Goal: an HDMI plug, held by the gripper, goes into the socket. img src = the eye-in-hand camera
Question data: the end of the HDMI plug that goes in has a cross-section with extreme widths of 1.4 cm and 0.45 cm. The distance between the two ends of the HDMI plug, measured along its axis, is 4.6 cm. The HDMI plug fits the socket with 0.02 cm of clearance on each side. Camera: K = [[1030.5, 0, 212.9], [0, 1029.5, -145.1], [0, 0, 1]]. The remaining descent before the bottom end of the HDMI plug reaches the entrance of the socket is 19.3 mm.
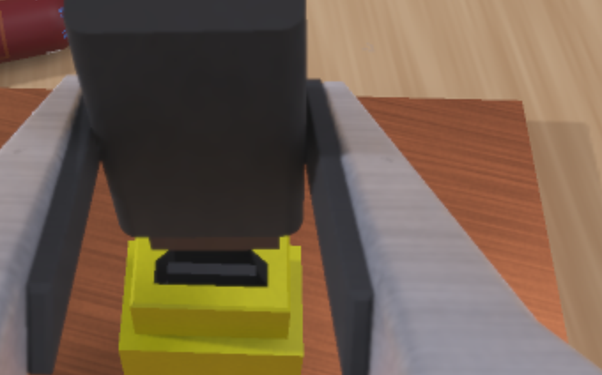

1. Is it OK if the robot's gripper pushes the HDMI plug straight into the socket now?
Not yet. Tilt the HDMI plug's tail end 2.3° right, pivoting on its lower end. Shift the HDMI plug 0.7 mm left and 3.7 mm farther from the camera. Then guide it straight in.
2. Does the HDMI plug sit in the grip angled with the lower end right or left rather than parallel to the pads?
right
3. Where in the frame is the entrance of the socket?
[211, 266]
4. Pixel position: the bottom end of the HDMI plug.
[215, 230]
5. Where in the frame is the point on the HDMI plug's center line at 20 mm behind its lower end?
[205, 143]
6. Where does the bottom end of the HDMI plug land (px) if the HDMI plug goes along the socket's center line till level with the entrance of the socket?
[217, 296]
